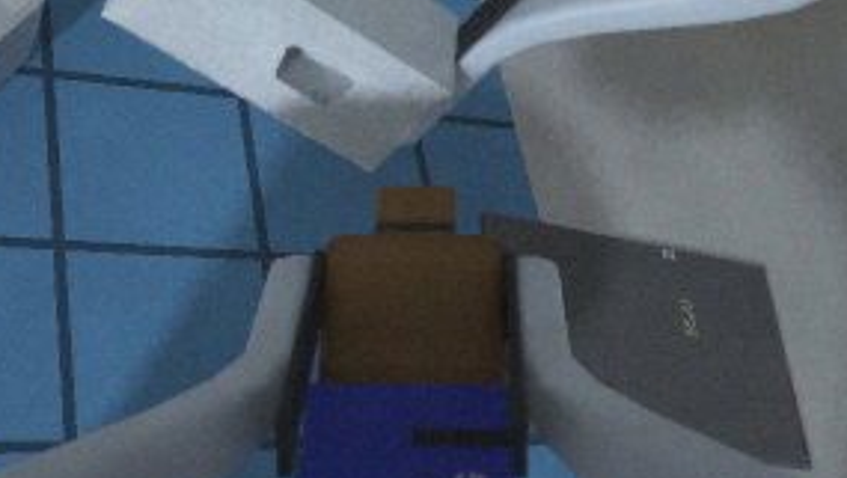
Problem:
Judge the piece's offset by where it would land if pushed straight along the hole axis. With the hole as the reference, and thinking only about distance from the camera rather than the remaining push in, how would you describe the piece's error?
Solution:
Closer to the camera than the target

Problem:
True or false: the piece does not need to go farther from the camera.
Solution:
False

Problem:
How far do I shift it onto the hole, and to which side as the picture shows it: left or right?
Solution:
11.9 mm to the left

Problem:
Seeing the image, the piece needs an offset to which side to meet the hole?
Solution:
The left

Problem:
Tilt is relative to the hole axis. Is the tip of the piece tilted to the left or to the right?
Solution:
The tip is tilted to the left.

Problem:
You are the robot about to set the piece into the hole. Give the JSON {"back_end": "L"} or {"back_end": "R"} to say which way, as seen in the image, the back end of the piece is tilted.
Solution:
{"back_end": "R"}

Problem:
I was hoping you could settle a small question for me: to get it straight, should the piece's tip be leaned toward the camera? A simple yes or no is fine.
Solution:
No

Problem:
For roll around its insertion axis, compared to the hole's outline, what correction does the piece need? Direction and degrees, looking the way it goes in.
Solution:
Clockwise 38°

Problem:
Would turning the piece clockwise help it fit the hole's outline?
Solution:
Yes.

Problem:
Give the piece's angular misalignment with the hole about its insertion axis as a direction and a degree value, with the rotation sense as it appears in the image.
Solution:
anticlockwise 38 deg
